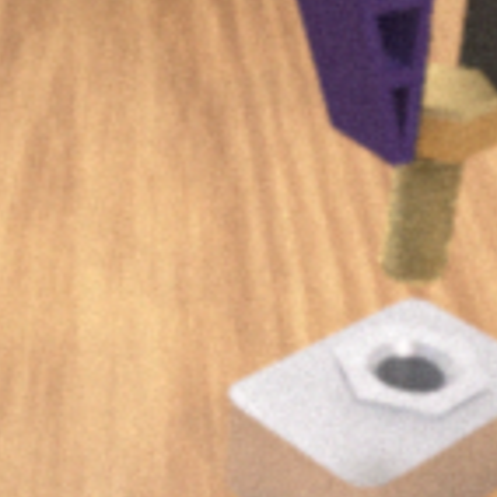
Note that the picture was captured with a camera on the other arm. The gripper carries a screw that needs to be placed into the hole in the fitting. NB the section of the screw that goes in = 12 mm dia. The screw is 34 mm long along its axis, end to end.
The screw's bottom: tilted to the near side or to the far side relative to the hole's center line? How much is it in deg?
0.0°
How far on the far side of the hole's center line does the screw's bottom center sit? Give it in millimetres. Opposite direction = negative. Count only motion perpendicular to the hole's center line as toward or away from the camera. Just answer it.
-2.7
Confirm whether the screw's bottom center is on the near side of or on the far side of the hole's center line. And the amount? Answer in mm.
2.7 mm to the near side
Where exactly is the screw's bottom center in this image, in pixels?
(412,270)
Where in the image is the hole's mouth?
(411,366)
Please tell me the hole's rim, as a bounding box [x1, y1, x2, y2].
[376, 345, 447, 387]
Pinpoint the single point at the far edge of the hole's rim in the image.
(415,346)
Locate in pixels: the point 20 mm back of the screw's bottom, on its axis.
(428,166)
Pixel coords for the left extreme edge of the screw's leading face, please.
(379,265)
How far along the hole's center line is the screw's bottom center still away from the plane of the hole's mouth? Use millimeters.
21.8 mm
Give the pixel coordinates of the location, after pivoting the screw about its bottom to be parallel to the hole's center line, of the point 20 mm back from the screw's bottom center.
(428,166)
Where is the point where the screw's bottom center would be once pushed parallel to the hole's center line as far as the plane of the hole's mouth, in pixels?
(395,371)
